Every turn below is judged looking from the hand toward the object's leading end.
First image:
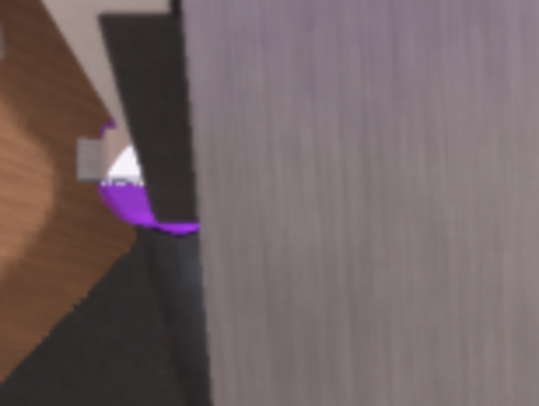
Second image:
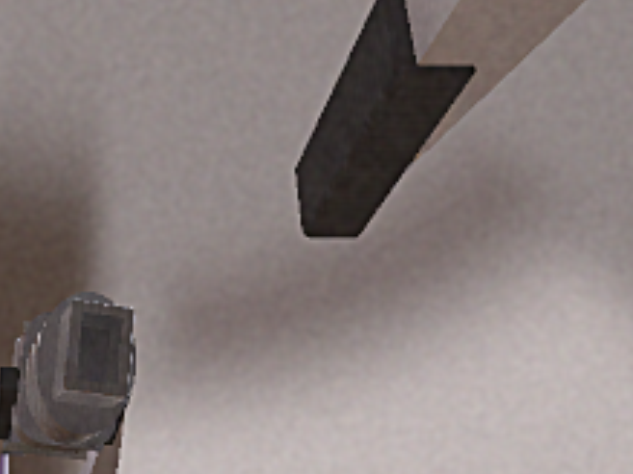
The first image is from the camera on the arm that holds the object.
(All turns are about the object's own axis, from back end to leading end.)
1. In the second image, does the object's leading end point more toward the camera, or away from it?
Toward
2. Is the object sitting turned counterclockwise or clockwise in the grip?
Counterclockwise
